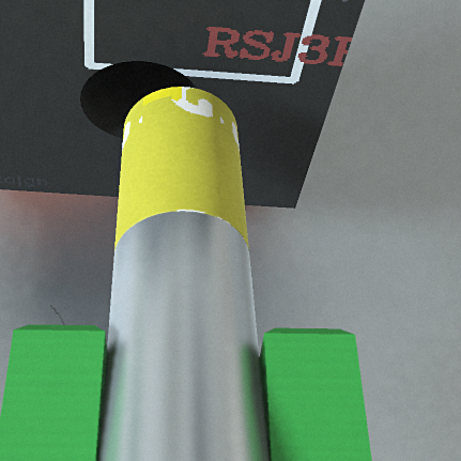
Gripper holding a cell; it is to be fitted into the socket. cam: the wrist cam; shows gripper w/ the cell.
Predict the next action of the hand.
Swing the cell's back end 12.5° to the far side, pivoting on its leading end. Move the cell 0.7 cm left and 0.5 cm to the far side. Then push it straight in.
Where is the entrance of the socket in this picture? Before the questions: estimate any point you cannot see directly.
[140, 103]
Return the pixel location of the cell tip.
[180, 131]
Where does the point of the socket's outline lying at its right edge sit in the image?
[200, 106]
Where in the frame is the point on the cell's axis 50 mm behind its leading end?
[183, 401]
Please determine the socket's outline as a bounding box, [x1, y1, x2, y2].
[80, 61, 200, 141]
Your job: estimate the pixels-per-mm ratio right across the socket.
5.8
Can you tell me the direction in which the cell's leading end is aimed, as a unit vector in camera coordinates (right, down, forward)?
[-0.01, -0.63, 0.78]
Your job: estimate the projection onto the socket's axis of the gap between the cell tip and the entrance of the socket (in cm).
1.0 cm
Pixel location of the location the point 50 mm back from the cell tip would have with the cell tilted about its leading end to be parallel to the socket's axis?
[172, 444]
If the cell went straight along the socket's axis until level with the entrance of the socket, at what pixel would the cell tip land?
[181, 87]
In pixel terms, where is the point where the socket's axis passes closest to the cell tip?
[137, 147]
